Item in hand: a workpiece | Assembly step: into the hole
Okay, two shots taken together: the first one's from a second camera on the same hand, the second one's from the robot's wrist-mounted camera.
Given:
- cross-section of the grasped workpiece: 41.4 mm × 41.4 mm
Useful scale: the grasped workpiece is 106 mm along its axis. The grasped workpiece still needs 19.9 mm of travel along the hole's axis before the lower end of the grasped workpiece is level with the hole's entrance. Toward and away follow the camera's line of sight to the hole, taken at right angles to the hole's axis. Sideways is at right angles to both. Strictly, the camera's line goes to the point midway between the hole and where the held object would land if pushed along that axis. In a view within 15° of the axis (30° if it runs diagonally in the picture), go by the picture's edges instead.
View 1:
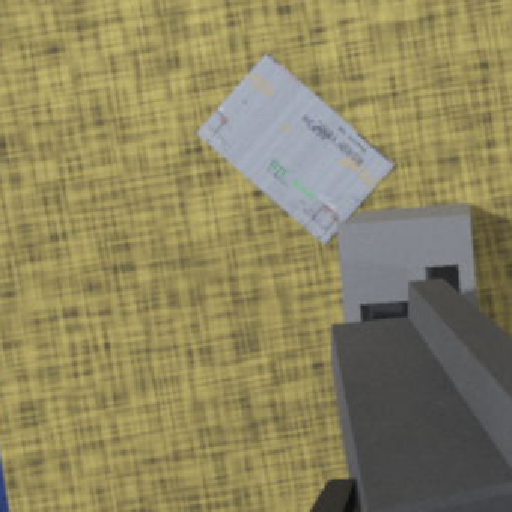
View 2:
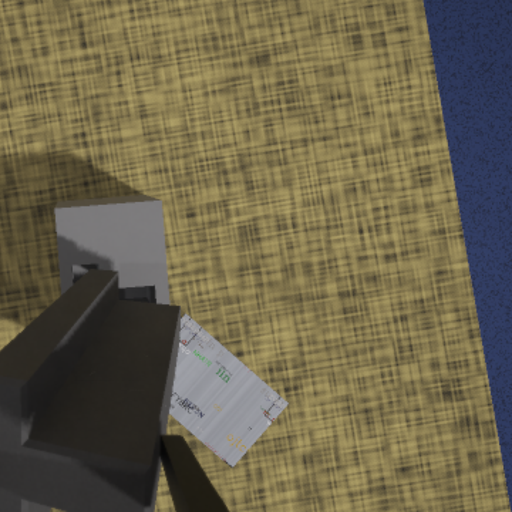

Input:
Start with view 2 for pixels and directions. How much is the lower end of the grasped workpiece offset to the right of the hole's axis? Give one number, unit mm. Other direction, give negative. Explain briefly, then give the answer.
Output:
Leading end at (134, 315), hole at (115, 303)
Gap along the axis ≈ 19.9 mm
Pushed straight in, it lands at (128, 302)
Its miss has a component of 12.5 px to the right
Scale that way ≈ 1.95 px/mm
Offset = 12.5 / 1.95 = 6.4 mm
Final answer: 6.4
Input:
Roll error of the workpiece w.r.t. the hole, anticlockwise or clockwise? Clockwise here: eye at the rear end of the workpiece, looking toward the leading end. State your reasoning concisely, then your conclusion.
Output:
Across its leading end, its midline runs from (93, 311) to (177, 320)
Matched to the hole, that would run from (93, 314) to (177, 317)
So it's rolled about 4° clockwise
Final answer: Clockwise
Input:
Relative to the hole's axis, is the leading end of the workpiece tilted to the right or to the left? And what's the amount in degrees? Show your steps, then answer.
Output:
Leading end at (134, 315)
50 mm back along its center line: (111, 365)
If it were straight, that would be at (156, 366)
The difference has a component of 42.3 px to the left
At about 2.88 px/mm, that's 42.3 / 2.88 = 14.7 mm
Its rear end leans asin(14.7 / 50) = 17° that way, so its leading end points to the right
Final answer: 17° right
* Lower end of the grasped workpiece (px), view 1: (388, 337)
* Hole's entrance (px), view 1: (411, 318)
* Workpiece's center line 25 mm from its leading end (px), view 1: (400, 362)
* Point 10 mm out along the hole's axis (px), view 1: (409, 326)
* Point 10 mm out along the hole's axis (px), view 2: (117, 309)
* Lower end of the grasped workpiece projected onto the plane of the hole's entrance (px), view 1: (395, 319)
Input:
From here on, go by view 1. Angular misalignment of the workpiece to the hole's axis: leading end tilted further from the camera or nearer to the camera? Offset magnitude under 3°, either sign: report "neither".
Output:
Further
